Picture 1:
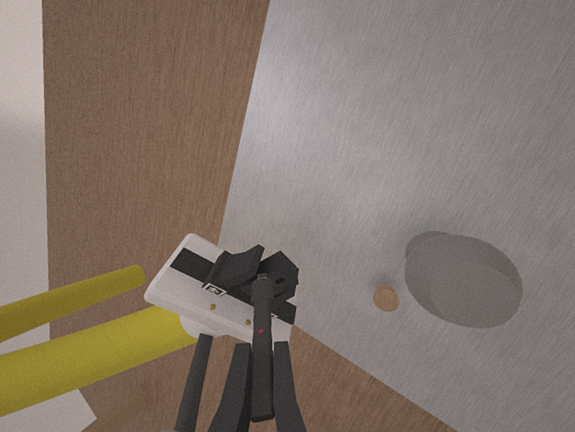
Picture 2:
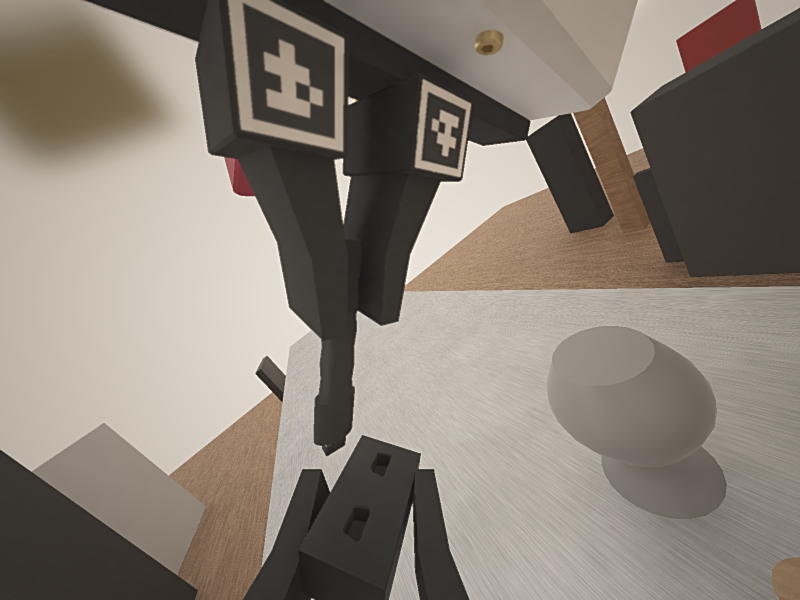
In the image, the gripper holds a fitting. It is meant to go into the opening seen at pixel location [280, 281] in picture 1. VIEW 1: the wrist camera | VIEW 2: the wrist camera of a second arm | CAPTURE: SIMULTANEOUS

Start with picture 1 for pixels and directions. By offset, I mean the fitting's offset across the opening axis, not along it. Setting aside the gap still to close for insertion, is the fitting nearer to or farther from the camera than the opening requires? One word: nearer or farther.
nearer

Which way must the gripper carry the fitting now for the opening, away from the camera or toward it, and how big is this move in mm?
Away from the camera, 10.4 mm.

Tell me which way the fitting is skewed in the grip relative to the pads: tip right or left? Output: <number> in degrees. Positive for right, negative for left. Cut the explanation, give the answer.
-4.2

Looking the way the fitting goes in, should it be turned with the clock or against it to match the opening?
Against it

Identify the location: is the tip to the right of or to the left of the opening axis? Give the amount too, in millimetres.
left, 11.8 mm

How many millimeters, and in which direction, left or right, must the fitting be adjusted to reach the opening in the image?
11.8 mm, right

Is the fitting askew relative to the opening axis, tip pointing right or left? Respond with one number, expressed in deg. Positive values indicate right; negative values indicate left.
-3.2

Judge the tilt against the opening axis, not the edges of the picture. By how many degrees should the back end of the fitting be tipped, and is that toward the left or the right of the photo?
3.2°, toward the left.

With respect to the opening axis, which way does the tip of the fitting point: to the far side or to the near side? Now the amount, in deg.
far side, 2.6 degrees

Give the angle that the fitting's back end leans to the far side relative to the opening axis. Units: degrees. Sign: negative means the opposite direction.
-2.6
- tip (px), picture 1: (262, 275)
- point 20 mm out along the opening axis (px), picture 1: (280, 308)
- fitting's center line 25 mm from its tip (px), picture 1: (262, 312)
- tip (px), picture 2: (332, 447)
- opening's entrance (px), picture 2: (381, 463)
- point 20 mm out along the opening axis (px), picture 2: (385, 411)
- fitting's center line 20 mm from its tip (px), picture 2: (335, 391)
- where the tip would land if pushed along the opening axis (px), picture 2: (332, 455)
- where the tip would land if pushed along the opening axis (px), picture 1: (262, 271)
